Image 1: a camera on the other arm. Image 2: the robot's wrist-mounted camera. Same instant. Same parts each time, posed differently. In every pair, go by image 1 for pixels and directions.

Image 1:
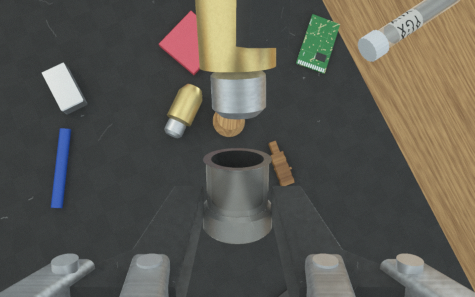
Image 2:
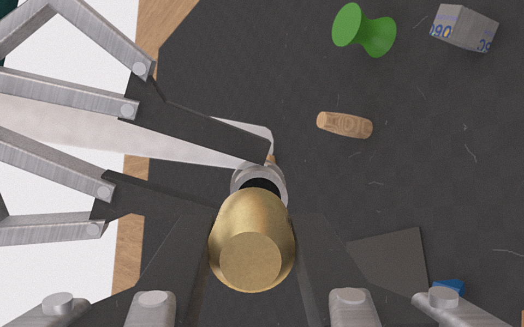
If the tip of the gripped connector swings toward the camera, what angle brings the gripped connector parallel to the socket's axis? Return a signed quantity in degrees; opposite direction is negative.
2
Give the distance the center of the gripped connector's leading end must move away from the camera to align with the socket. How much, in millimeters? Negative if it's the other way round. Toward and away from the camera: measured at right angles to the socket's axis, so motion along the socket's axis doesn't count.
2
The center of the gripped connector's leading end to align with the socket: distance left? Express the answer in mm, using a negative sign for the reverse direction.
1
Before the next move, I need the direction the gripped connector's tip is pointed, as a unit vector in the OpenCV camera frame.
[0.03, 0.94, 0.34]

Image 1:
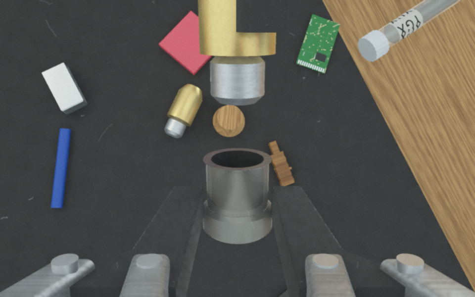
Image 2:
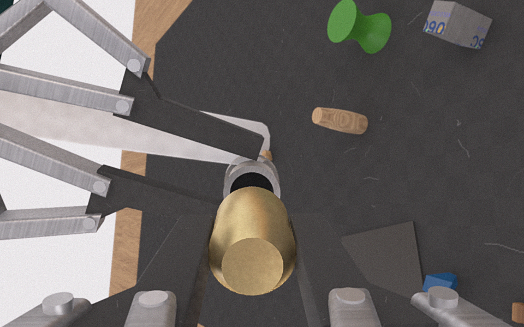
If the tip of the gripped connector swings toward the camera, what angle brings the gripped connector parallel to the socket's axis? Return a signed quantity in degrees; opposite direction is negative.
0
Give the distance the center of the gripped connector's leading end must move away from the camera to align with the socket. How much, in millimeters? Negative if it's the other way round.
0
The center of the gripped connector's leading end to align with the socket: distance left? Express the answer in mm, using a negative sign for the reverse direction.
0
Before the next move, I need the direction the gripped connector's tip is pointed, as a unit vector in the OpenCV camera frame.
[0.00, 0.95, 0.30]

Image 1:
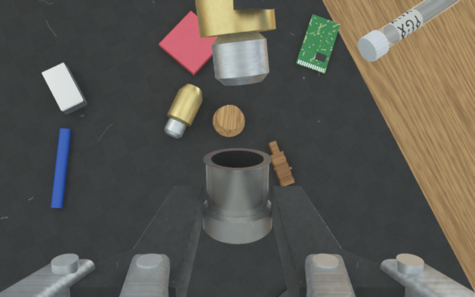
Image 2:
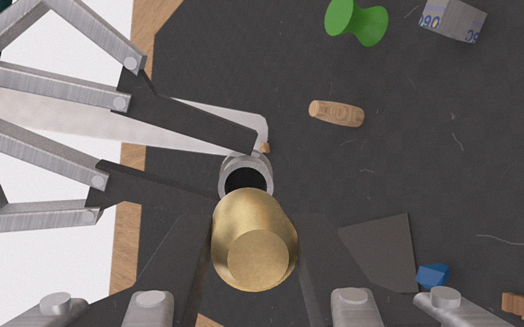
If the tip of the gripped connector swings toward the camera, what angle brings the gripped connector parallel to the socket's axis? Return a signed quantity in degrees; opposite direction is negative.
-3
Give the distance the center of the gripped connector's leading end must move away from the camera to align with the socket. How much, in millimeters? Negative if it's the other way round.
-1
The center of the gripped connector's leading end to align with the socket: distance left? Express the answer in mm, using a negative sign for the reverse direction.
2
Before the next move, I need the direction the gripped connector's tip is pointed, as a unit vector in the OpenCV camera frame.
[0.11, 0.96, 0.26]

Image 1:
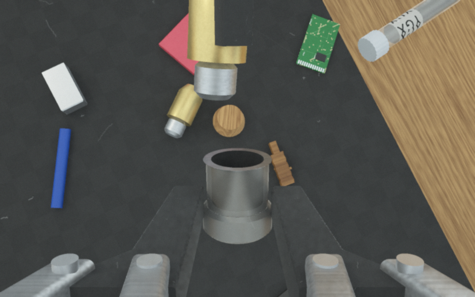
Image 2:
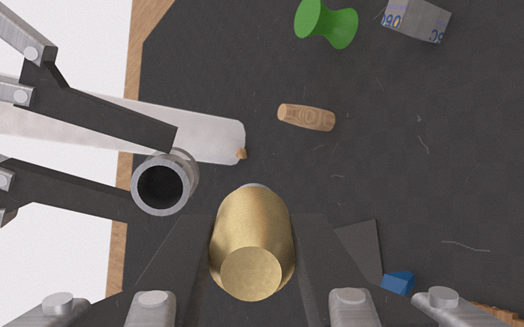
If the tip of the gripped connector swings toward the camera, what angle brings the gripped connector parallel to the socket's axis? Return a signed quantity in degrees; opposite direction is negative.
0
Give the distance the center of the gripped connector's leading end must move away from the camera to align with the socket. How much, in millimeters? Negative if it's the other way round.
-33
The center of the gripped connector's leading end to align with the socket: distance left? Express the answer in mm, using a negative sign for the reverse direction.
-8
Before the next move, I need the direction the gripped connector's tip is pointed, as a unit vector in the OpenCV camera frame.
[-0.08, 0.95, 0.30]

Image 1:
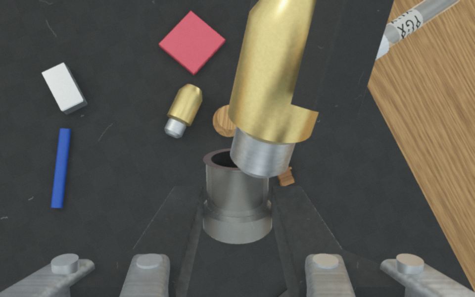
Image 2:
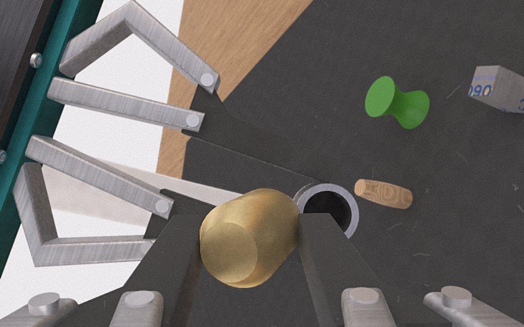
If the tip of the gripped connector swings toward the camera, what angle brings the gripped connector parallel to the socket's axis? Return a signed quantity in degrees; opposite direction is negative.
12
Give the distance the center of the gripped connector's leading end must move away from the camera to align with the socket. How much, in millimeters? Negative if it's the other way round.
15
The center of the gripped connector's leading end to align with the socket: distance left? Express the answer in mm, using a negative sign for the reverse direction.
6
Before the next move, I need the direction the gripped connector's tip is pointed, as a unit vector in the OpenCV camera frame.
[-0.21, 0.84, 0.50]
